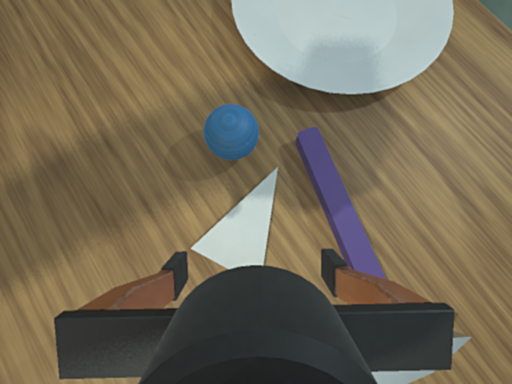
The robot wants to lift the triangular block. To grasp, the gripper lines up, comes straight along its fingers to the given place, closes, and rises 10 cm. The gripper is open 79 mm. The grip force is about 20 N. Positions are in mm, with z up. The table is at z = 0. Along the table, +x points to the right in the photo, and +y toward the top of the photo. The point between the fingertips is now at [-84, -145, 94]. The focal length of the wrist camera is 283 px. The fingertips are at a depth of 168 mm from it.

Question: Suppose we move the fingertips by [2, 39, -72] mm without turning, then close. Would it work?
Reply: No

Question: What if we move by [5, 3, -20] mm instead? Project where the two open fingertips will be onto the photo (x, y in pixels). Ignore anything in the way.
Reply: [202, 261] and [320, 258]
